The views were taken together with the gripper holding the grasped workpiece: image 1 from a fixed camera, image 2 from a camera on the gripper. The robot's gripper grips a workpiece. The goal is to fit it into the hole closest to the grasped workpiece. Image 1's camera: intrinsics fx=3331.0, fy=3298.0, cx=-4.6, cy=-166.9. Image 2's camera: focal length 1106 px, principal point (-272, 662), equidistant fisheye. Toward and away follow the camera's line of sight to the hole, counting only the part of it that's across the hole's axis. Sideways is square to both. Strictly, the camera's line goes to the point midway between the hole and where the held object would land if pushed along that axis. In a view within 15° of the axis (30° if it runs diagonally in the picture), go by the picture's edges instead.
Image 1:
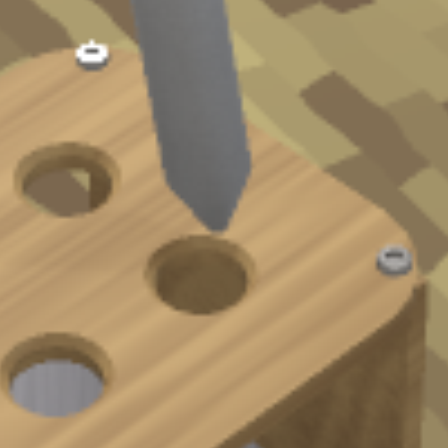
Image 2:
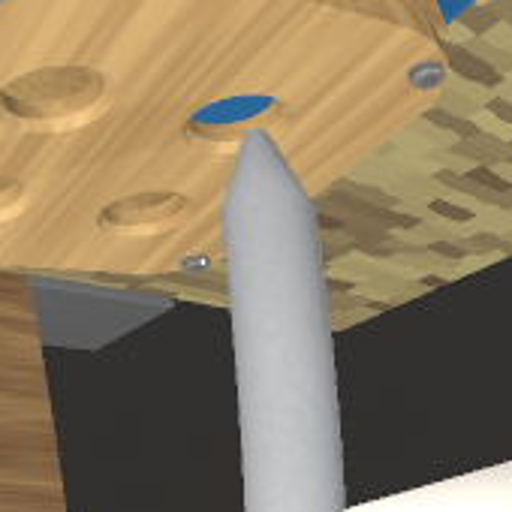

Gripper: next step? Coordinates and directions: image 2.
Swing the workpiece's rear end 7 deg right, pivoting on its leading end. Shift the workpiece 1.6 mm left and 4.2 mm farther from the camera. Then guide it straight in.

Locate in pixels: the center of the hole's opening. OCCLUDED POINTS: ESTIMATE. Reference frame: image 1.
(200, 274)

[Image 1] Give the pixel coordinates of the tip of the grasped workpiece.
(217, 225)

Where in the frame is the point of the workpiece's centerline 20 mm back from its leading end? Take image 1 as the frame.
(194, 93)

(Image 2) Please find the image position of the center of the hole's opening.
(238, 125)

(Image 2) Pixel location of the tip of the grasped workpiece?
(255, 133)

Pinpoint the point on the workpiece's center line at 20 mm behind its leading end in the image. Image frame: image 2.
(280, 319)

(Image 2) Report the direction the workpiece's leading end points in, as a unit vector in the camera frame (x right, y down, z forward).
[0.00, -1.00, 0.00]

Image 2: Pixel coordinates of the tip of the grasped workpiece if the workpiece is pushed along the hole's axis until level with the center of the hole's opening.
(246, 103)

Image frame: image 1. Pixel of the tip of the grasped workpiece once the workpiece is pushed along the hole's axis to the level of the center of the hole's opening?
(218, 248)

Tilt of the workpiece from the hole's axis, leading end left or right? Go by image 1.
right

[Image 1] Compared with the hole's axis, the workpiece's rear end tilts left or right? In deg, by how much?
7 deg left

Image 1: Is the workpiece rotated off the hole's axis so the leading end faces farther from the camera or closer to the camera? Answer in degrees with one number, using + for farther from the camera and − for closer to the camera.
1
